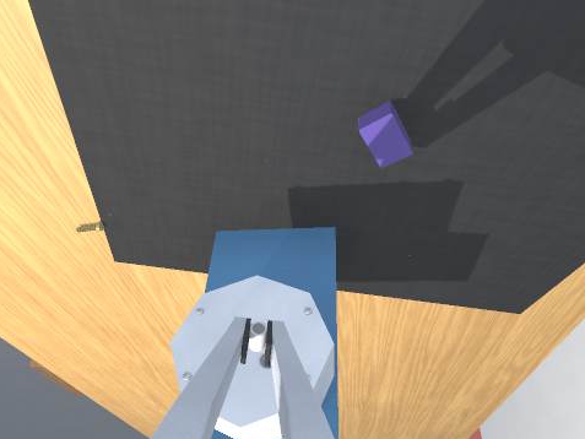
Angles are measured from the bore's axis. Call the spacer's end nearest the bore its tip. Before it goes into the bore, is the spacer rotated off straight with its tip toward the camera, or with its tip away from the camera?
It's rotated with its tip away from the camera.
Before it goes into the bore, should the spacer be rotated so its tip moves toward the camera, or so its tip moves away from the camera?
It should be rotated so its tip moves toward the camera.
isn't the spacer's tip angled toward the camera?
no
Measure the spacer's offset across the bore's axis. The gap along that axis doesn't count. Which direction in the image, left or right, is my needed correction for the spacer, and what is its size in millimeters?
Right, 3 mm
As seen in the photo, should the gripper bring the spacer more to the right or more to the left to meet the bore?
It should bring it more to the right.
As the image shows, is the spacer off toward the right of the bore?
No
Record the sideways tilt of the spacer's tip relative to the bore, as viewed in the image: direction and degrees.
Left, 11°
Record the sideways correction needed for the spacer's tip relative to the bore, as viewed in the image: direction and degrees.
Right, 11°
